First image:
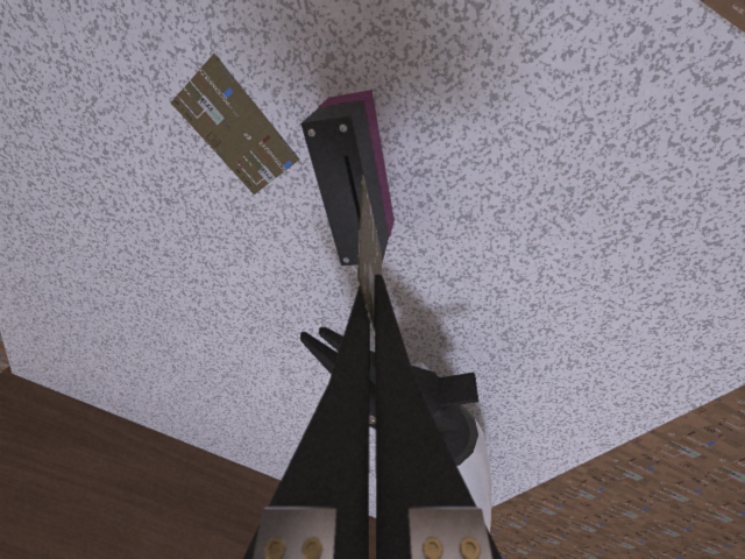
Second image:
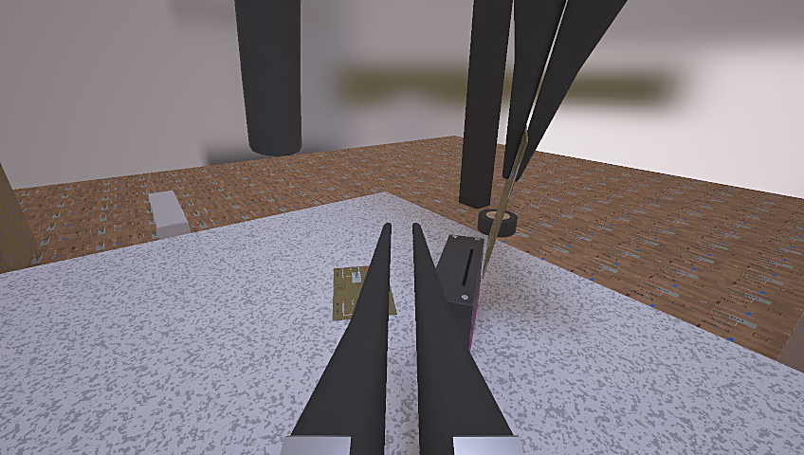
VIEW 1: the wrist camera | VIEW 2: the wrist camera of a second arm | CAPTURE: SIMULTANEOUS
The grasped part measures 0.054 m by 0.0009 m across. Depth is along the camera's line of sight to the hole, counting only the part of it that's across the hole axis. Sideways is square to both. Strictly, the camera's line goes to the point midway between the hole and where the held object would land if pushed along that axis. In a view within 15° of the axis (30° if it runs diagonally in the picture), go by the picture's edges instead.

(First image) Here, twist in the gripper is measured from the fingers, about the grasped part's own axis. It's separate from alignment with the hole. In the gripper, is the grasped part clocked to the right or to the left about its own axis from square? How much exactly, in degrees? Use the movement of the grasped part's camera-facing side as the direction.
Left, 11 degrees
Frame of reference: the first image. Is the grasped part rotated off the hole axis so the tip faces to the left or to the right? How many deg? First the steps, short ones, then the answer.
Tip at (372, 216)
50 mm back along its center line: (372, 270)
If it were straight, that would be at (354, 265)
The difference has a component of 18.5 px to the right
At about 2.06 px/mm, that's 18.5 / 2.06 = 9.0 mm
Its rear end leans asin(9.0 / 50) = 10° that way, so its tip points to the left
So: Left, 10 degrees
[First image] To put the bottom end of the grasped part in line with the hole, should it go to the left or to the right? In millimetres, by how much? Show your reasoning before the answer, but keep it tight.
Tip at (372, 216), hole at (355, 201)
Gap along the axis ≈ 11.8 mm
Pushed straight in, it lands at (375, 207)
Its miss has a component of 21.0 px to the right
Scale that way ≈ 1.65 px/mm
Offset = 21.0 / 1.65 = 12.7 mm
So: Left, 12.7 mm
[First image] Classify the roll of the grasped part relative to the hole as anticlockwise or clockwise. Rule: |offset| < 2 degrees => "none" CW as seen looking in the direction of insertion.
none
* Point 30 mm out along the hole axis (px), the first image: (344, 225)
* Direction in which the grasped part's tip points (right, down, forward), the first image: [0.00, -0.65, 0.76]
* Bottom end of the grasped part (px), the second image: (486, 255)
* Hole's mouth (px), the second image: (468, 264)
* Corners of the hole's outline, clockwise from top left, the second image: (470, 248), (473, 248), (464, 285), (461, 284)
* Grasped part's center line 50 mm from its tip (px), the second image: (507, 188)
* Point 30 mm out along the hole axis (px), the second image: (471, 225)
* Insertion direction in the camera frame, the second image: [-0.01, 0.92, 0.40]
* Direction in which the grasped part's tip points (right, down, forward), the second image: [-0.14, 0.85, 0.51]
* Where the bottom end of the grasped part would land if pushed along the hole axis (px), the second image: (484, 271)
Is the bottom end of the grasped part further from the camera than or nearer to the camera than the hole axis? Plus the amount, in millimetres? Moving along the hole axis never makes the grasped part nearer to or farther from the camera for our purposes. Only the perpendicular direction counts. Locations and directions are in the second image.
Nearer, 6.0 mm
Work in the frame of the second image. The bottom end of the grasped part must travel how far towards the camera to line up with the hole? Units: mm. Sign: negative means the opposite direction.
-6.0
